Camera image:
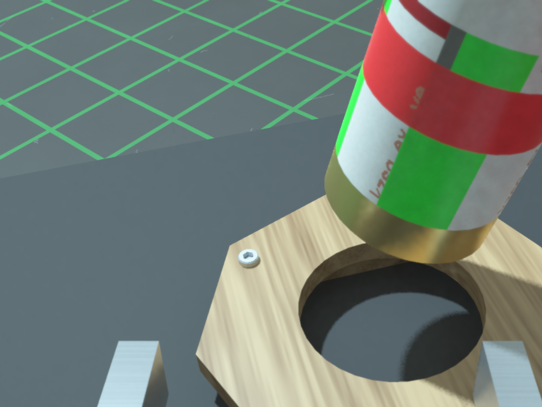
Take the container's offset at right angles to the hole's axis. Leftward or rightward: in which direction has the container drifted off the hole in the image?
Rightward
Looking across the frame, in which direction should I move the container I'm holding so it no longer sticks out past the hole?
To the left.
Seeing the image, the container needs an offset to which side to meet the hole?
The left
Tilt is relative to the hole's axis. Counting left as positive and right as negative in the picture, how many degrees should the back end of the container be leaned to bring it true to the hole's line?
17°
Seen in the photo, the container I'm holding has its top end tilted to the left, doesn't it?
No
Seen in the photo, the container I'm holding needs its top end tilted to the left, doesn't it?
Yes
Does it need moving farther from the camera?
No.
